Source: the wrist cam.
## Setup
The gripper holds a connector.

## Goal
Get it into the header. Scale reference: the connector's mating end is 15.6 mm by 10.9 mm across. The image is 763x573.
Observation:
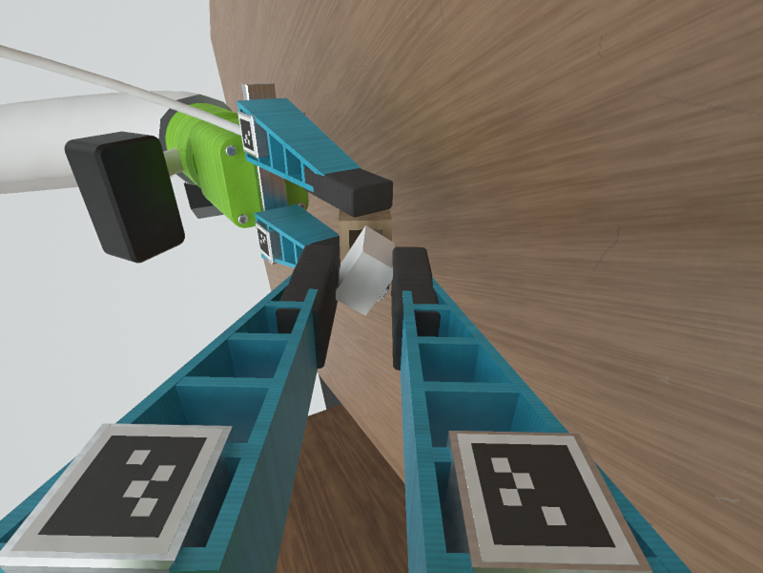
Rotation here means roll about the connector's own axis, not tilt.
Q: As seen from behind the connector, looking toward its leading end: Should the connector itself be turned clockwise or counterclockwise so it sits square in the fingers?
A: counterclockwise

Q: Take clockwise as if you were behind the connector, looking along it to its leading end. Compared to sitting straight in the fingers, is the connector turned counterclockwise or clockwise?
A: clockwise

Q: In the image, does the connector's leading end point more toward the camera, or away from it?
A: away
